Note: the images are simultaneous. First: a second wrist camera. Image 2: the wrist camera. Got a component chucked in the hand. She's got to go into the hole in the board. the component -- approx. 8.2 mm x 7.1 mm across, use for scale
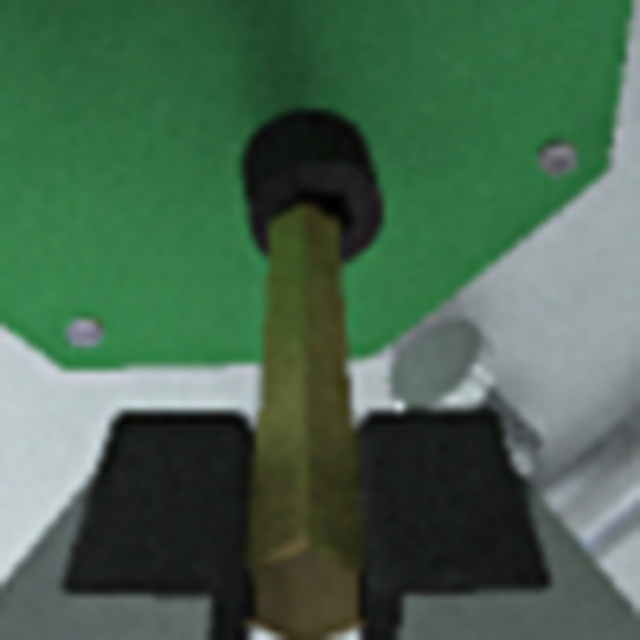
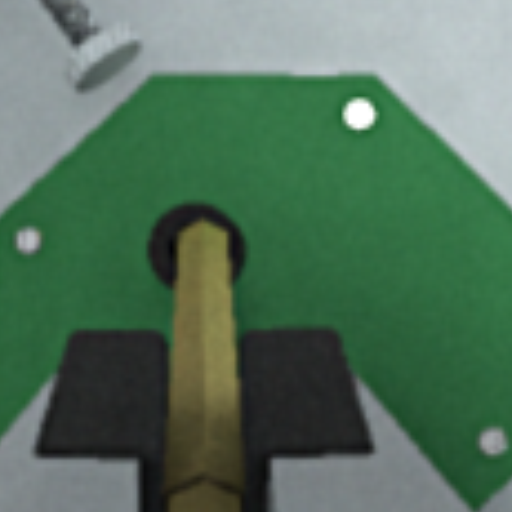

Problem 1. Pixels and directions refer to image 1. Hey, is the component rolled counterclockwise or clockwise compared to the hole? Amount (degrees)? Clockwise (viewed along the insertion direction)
21° clockwise

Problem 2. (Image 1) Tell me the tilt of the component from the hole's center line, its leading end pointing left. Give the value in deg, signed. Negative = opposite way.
-3

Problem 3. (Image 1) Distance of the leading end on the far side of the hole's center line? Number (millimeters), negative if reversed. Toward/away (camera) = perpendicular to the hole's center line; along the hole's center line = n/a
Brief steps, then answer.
Leading end at (304,238), hole at (316,218)
Gap along the axis ≈ 2.8 mm
Pushed straight in, it lands at (301,223)
Its miss has a component of 2.0 px away from the camera
Scale that way ≈ 7.29 px/mm
Offset = 2.0 / 7.29 = 0.3 mm
Final answer: 0.3

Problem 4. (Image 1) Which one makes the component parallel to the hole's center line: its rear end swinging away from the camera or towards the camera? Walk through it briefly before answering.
Leading end at (304,238)
50 mm back along its center line: (305,411)
If it were straight, that would be at (374,587)
The difference has a component of 153.9 px towards the camera
At about 8.3 px/mm, that's 153.9 / 8.3 = 18.5 mm
Its rear end leans asin(18.5 / 50) = 22° that way, so its leading end points away from the camera
Final answer: away
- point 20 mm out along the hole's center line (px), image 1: (341,335)
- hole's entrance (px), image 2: (194,248)
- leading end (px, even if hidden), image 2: (203,244)
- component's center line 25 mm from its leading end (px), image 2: (203,299)
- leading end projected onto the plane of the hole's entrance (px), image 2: (205,245)
